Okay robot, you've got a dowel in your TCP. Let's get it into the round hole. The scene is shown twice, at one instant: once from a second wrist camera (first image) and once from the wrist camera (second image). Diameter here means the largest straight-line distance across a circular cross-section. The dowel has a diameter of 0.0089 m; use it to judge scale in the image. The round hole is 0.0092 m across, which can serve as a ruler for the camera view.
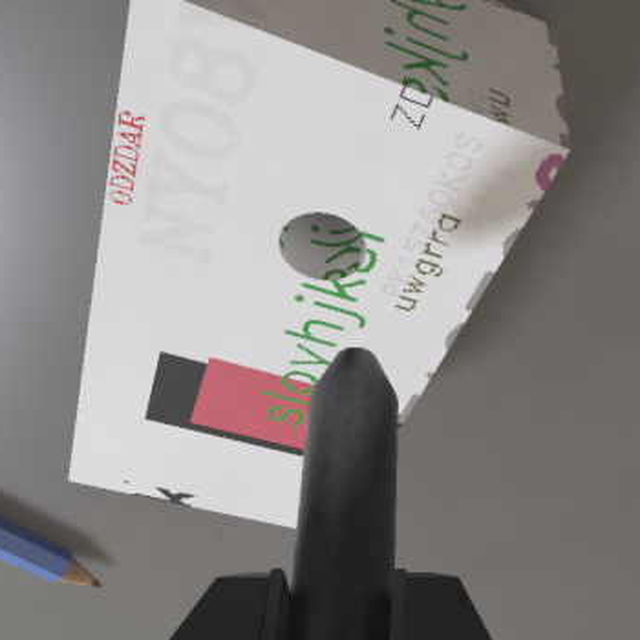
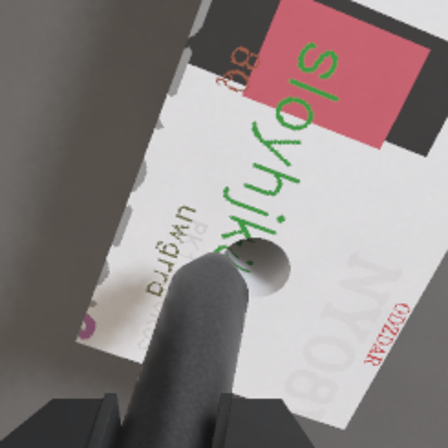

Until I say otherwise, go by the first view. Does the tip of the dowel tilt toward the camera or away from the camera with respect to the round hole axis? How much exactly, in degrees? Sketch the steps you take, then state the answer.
If it were straight, the dowel would be seen about 48° from end-on
It's seen about 49° from end-on
Its rear end leans 49 - 48 = 1° away from the camera, so its tip points toward the camera
Answer: 1 degree toward
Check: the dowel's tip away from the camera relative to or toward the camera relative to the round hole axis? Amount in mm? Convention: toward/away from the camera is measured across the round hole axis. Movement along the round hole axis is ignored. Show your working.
The first view: tip at [356, 361], round hole at [322, 247]
The second view: tip at [215, 268], round hole at [255, 268]
Let g be the gap along the axis, d the offset away from the first view's camera, and s the offset to the right in the first view
s ≈ 4.8 mm
In the first view it looks 10.9 mm out along the axis: 0.66 g + 0.75 d - 0.03 s = 10.9
In the second view it looks 0.6 mm out along the axis: 0.55 g - 0.84 d - 0.04 s = 0.6
Solving: g = 10.2 mm, d = 5.7 mm
Answer: 5.7 mm away
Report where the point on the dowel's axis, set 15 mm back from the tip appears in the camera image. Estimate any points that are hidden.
[349, 481]
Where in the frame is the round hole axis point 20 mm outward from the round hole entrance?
[302, 392]
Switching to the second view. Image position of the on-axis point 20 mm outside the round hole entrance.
[242, 367]
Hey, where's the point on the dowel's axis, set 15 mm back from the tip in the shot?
[195, 346]
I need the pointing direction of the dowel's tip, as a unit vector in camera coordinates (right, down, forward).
[0.02, -0.43, 0.90]
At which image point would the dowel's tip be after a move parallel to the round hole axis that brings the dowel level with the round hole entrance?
[224, 224]
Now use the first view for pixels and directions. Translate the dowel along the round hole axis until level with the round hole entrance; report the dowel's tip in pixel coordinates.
[362, 293]
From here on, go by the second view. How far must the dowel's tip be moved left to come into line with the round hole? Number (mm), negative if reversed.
-4.8
